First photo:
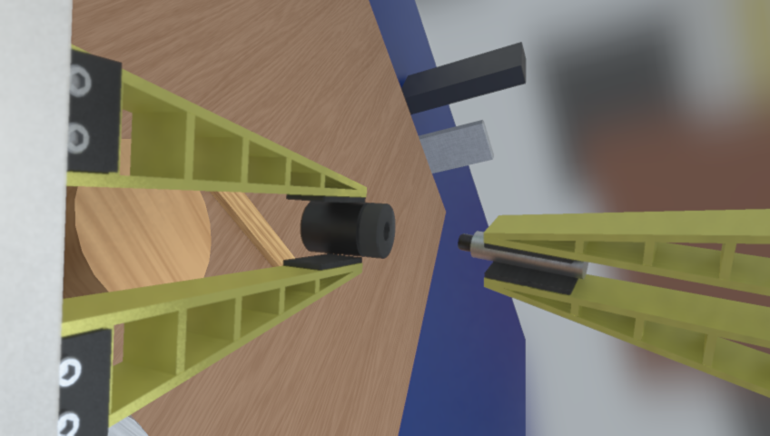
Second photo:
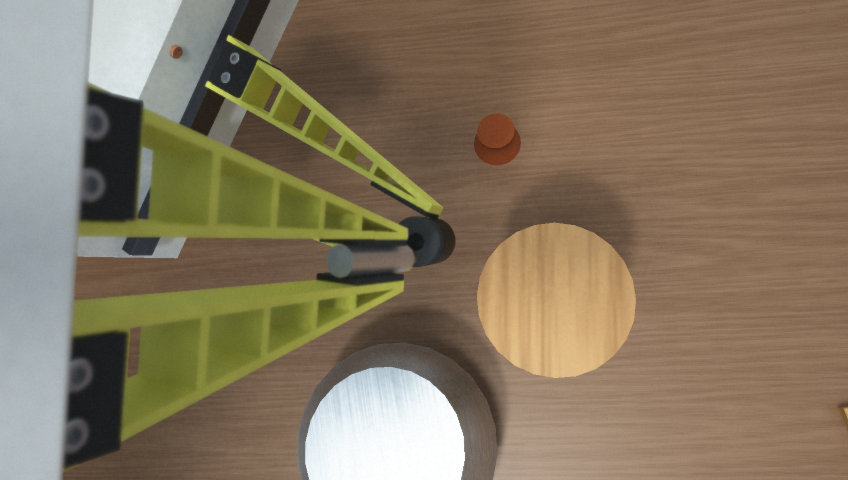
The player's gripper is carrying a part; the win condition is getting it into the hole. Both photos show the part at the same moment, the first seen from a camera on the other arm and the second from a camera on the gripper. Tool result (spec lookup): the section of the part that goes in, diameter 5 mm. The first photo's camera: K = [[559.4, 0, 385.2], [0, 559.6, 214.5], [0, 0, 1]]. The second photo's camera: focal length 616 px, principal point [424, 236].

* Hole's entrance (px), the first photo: [387, 231]
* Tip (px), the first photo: [460, 241]
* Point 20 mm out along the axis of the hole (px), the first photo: [452, 236]
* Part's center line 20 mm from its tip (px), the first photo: [526, 253]
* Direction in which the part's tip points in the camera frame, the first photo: [-0.86, -0.15, 0.49]
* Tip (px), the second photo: [409, 257]
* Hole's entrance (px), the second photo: [415, 241]
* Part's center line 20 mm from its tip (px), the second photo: [374, 259]
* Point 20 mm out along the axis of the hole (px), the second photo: [396, 242]
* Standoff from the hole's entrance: 21.2 mm
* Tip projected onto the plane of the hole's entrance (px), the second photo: [428, 255]
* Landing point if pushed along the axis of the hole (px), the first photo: [393, 235]
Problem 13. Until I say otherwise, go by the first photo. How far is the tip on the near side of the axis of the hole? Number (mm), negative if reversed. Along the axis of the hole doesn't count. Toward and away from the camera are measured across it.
-6.0
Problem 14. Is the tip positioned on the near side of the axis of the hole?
No
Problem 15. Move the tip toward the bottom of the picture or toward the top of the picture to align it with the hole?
Up
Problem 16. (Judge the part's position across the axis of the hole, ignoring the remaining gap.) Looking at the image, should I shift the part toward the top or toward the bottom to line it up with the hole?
Shift it toward the top of the image.
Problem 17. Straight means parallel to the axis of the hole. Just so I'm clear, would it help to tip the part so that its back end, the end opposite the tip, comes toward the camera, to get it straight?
No
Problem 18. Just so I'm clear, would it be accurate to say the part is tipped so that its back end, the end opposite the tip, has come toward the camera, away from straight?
Yes
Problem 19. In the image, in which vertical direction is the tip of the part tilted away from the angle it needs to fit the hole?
Up
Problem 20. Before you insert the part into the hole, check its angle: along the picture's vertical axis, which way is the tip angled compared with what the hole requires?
Up
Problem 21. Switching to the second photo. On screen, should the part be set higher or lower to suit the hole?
higher
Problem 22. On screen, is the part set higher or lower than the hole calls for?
lower
